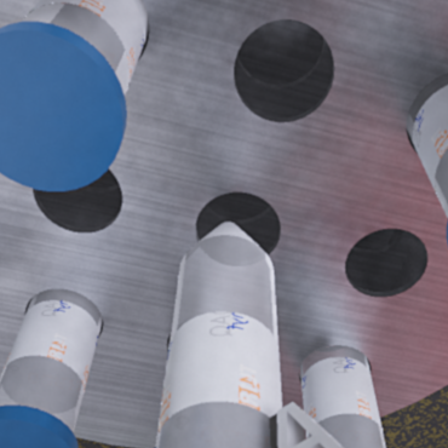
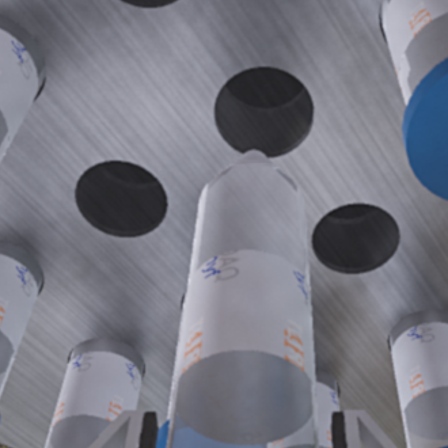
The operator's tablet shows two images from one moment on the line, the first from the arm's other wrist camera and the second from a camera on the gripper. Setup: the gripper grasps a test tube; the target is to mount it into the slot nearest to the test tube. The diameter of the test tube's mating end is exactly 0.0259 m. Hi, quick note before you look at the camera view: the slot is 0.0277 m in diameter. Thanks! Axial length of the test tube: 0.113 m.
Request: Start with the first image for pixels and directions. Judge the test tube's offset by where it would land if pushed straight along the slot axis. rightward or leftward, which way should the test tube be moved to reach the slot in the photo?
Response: rightward

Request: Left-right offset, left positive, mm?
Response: 3 mm

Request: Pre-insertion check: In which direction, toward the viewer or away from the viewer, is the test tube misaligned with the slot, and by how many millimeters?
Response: Toward the viewer, 7 mm

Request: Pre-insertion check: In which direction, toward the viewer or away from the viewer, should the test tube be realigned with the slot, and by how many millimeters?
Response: Away from the viewer, 7 mm

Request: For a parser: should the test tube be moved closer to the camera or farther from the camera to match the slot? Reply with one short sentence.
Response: It should be moved farther from the camera.
